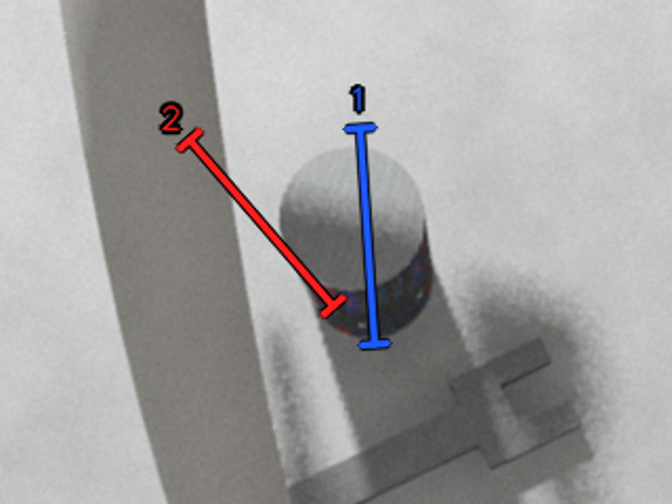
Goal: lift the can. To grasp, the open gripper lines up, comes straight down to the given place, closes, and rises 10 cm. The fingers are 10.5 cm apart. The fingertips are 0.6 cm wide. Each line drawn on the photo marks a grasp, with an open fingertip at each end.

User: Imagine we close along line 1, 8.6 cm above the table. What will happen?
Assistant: It's held firmly, and lifts cleanly.
